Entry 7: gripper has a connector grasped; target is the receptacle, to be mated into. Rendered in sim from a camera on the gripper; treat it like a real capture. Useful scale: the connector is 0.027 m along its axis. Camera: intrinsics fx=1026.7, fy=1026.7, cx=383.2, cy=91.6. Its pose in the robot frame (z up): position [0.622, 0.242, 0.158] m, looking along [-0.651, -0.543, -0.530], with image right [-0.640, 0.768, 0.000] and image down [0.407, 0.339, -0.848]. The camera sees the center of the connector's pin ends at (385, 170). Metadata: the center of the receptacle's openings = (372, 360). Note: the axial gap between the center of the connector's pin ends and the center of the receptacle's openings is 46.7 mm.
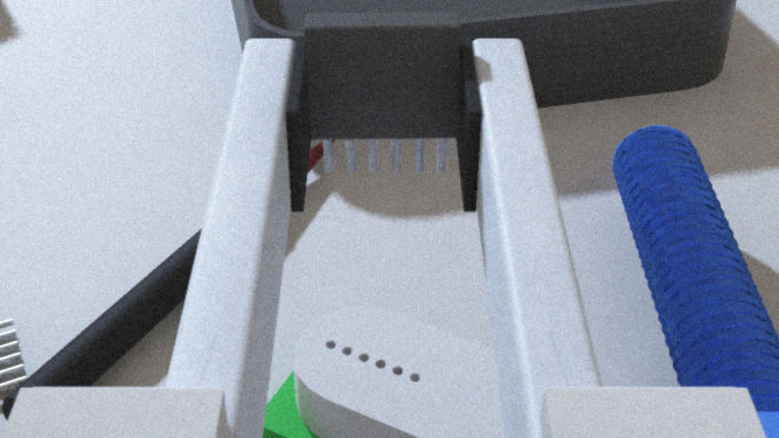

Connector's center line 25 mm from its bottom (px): (382, 31)
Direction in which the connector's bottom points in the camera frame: [0.01, 0.84, 0.55]
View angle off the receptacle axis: 43°
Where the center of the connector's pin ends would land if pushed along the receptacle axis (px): (384, 379)
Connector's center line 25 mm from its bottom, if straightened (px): (385, 29)
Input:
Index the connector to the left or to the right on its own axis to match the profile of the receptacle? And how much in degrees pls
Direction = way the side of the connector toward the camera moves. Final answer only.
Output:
Left, 27°
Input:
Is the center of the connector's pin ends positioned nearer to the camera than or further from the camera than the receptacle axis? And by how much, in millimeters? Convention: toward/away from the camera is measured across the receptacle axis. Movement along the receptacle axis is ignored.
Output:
Nearer, 4.5 mm
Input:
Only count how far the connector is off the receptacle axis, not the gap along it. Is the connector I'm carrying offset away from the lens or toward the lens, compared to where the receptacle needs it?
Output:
It's offset toward the lens.
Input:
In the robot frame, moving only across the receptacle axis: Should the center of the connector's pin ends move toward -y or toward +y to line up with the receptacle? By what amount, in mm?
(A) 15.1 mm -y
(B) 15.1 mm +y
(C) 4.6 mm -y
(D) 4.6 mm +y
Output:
C
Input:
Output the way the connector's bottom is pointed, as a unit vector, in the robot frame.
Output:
[-0.03, 0.00, -1.00]
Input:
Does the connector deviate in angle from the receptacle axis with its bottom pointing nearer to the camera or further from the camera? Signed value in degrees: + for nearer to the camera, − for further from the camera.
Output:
-1
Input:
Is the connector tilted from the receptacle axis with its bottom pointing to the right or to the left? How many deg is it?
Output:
Right, 1°
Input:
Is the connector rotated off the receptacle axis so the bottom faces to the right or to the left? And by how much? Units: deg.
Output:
Right, 1°
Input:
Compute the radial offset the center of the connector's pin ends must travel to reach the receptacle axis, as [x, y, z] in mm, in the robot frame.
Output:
[-2.0, -4.6, 0.0]
